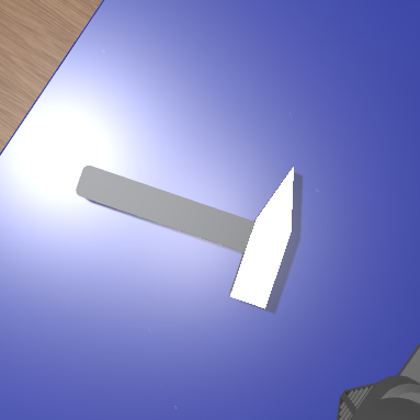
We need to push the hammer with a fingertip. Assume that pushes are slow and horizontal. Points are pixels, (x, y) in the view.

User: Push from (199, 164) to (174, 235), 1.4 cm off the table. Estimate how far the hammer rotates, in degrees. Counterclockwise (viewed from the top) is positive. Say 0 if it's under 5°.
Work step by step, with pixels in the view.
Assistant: In the view, it goes mostly down.
The center of mass is at (256, 244).
The push's line passes left of the center of mass.
Pushing down, left of the center of mass, turns it counterclockwise.
Answer: 26
